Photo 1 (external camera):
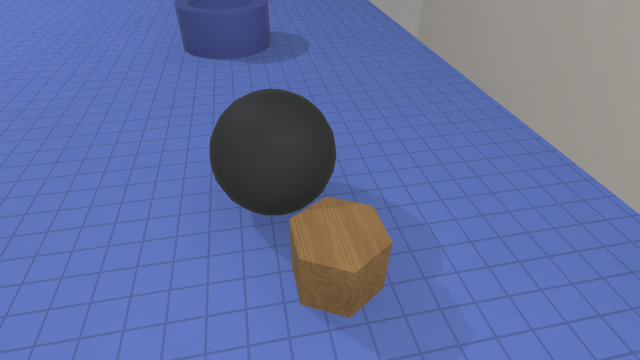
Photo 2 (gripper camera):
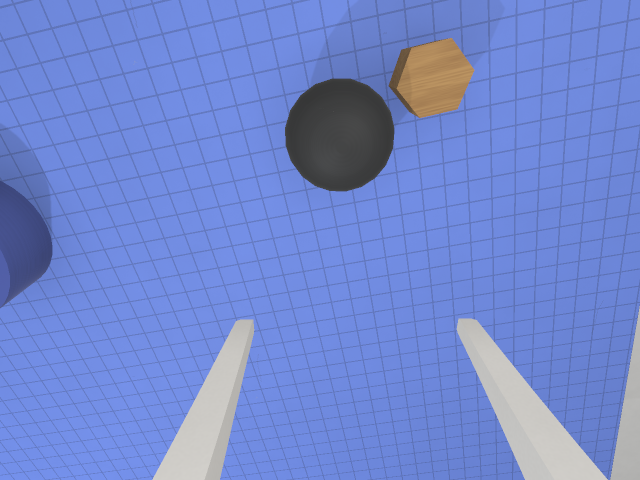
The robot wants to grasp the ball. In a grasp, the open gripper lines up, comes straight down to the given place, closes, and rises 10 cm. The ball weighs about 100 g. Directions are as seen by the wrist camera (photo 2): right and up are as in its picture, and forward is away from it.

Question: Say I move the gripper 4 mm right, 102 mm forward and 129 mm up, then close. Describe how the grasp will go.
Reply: The fingers miss it, and close on air.
